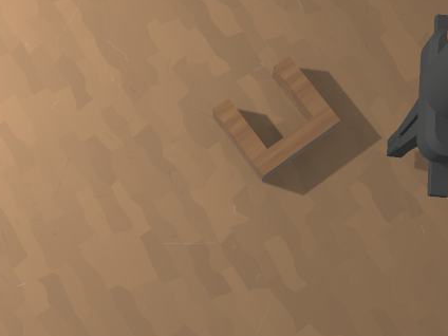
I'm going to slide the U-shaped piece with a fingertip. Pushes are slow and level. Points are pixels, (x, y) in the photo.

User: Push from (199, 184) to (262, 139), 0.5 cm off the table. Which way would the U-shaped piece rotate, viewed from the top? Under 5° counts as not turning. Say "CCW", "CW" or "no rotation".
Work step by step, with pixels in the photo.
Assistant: In the photo, it goes mostly right.
The center of mass is at (280, 125).
The push's line passes through the center of mass.
Pushing right, through the center of mass, slides it with almost no turn.
Answer: no rotation
